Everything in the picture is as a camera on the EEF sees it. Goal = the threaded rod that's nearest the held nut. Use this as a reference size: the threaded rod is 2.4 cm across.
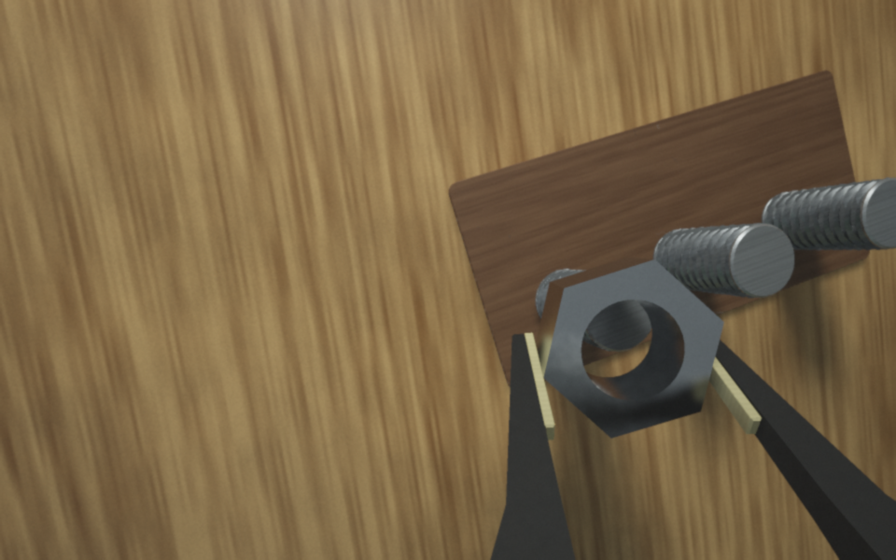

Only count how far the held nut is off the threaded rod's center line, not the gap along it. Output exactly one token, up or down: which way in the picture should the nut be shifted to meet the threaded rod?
up
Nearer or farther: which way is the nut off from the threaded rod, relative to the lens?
Nearer
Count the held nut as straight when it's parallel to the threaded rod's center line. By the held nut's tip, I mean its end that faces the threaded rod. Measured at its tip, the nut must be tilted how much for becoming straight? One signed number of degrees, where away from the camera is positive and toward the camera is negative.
-12°
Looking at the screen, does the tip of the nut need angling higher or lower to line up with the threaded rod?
Lower
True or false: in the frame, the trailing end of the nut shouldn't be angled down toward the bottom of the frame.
True
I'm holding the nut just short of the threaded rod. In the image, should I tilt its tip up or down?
Down
